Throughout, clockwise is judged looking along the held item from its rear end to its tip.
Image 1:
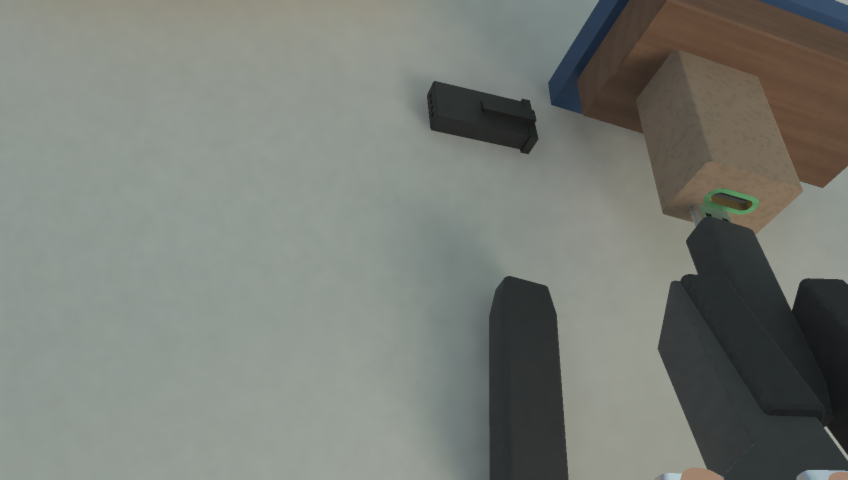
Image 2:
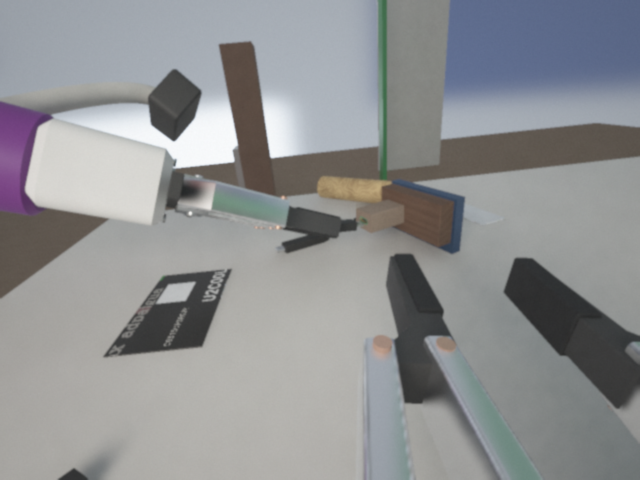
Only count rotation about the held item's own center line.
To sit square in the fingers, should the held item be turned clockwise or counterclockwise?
Counterclockwise
